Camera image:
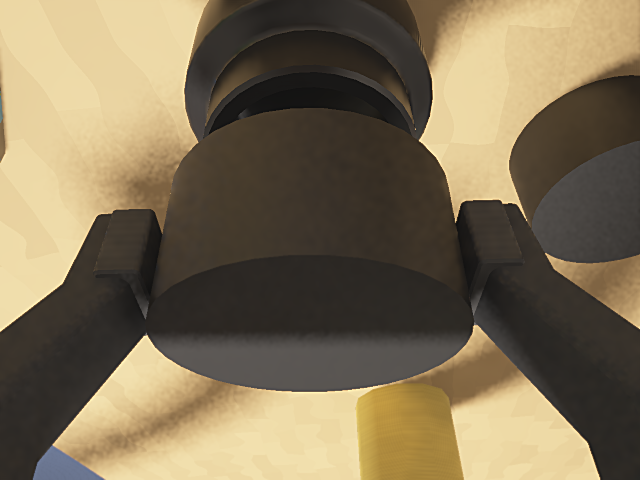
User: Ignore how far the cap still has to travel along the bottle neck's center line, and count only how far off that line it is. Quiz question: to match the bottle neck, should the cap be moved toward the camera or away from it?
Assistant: Away from it

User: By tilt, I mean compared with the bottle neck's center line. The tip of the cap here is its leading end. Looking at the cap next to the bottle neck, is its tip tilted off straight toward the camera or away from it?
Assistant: Its tip is tilted off toward the camera.

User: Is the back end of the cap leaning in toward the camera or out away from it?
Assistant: away

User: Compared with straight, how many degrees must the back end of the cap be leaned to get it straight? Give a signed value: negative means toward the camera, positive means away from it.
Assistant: -5°
